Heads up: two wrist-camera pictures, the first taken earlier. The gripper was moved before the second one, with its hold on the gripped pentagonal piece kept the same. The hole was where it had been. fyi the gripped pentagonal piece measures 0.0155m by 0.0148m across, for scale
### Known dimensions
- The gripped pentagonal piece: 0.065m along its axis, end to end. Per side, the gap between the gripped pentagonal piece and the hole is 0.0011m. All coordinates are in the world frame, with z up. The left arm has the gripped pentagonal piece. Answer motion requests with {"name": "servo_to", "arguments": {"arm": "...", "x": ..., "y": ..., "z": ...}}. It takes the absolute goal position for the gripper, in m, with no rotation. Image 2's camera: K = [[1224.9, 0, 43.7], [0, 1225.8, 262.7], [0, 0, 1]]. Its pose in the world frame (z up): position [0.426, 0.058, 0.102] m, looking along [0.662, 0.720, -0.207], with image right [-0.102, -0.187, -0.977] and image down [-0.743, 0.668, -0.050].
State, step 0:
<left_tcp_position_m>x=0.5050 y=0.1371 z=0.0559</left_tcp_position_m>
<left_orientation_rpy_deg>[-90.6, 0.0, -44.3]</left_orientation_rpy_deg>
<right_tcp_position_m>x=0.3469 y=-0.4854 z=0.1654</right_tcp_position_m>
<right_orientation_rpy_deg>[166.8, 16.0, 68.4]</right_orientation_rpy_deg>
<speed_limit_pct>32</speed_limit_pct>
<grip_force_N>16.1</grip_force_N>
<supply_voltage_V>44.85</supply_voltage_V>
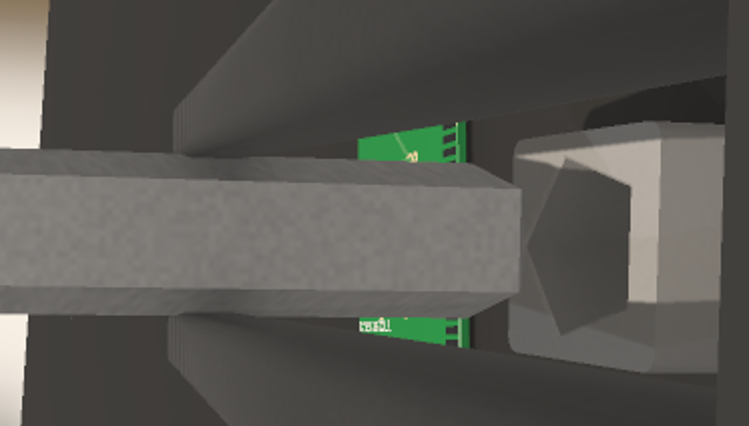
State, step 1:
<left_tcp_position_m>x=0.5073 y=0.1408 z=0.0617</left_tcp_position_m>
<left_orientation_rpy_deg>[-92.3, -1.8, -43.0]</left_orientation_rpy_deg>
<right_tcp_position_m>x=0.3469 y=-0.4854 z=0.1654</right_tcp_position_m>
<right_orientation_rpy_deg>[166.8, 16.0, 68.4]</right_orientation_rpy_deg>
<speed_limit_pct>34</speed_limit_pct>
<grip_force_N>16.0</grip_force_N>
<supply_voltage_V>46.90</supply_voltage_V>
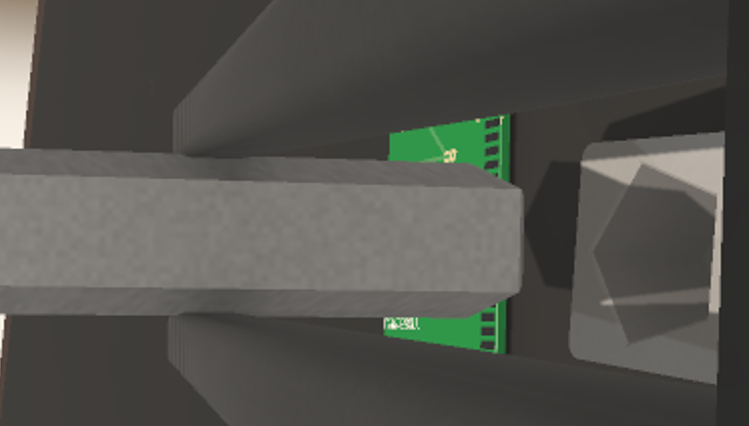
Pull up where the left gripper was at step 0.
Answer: x=0.5050 y=0.1371 z=0.0559

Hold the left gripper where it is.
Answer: {"name": "servo_to", "arguments": {"arm": "left", "x": 0.5073, "y": 0.1408, "z": 0.0617}}

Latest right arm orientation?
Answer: [166.8, 16.0, 68.4]
